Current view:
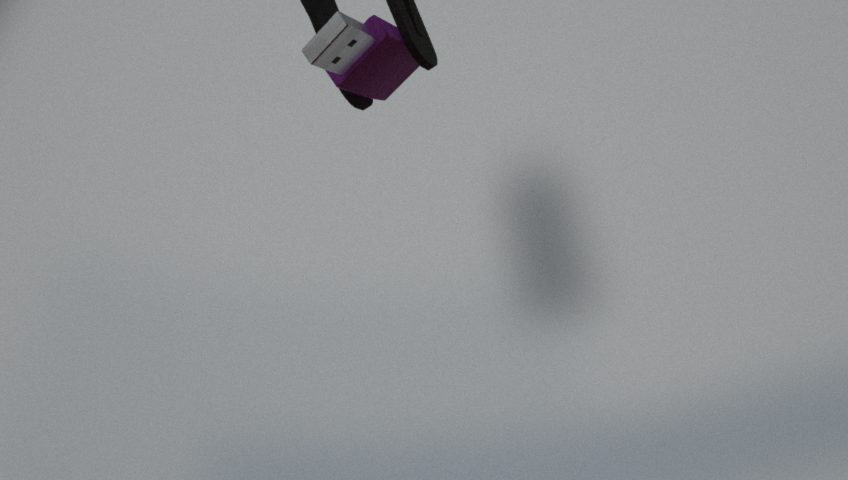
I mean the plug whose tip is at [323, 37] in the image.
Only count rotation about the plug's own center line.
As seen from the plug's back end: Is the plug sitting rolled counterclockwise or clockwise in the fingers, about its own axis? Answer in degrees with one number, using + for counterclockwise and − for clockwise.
-13

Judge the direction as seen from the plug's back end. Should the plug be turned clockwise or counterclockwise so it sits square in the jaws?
Counterclockwise

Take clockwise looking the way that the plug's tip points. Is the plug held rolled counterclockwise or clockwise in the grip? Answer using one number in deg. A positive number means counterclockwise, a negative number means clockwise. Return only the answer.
-13
